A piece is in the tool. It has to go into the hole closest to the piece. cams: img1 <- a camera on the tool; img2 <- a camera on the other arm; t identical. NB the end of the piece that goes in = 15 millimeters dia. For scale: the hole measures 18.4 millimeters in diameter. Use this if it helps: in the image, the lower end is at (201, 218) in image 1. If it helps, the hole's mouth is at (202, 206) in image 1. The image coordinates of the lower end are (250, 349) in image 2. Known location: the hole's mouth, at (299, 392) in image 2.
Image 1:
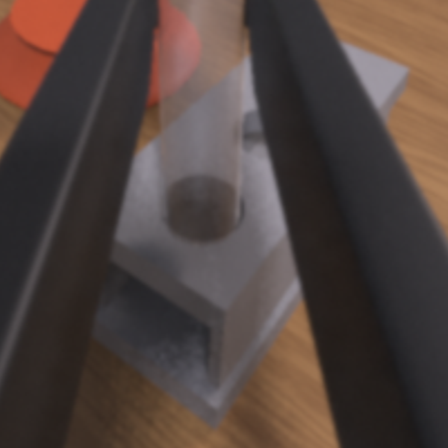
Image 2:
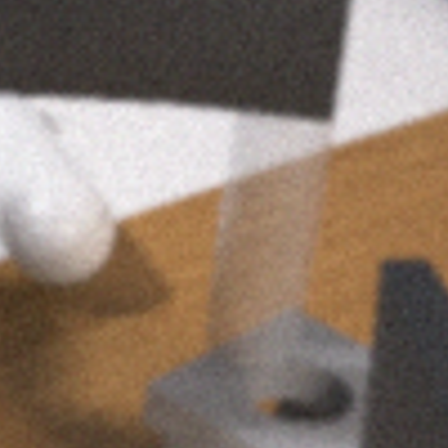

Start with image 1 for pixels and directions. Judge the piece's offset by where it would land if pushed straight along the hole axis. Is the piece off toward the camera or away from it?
toward
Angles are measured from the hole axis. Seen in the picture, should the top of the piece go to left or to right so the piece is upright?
right
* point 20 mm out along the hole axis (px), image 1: (205, 136)
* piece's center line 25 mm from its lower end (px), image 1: (201, 122)
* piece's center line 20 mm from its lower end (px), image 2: (266, 237)
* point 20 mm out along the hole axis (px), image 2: (318, 286)
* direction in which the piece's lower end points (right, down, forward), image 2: [-0.07, 0.86, 0.51]
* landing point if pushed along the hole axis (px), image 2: (244, 382)
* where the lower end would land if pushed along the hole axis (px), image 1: (200, 240)
